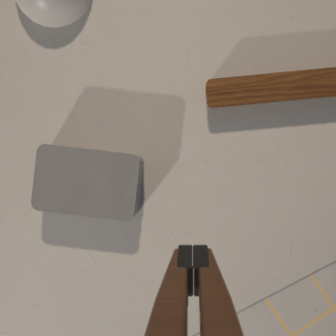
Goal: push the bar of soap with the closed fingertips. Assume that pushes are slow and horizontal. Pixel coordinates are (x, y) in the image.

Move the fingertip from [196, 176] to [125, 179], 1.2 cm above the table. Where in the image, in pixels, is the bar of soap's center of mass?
[89, 181]

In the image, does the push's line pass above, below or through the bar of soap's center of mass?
Through it

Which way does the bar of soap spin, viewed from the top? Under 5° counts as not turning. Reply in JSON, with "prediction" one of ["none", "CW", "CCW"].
{"prediction": "none"}
